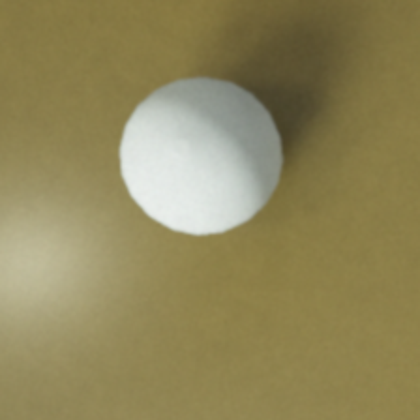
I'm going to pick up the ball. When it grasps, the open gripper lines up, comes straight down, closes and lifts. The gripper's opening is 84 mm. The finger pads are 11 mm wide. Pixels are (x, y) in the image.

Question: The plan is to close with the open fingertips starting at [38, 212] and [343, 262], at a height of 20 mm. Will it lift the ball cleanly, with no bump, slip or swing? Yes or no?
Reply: No
